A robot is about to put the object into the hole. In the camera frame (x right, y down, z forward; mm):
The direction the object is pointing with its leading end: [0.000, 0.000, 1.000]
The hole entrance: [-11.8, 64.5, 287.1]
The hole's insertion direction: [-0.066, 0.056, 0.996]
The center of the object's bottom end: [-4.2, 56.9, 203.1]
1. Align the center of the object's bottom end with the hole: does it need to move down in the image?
yes
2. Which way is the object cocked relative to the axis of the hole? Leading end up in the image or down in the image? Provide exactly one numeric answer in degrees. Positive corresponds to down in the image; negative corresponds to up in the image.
-3
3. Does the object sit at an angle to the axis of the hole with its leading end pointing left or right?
right
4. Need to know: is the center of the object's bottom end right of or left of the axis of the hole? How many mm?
right, 2 mm
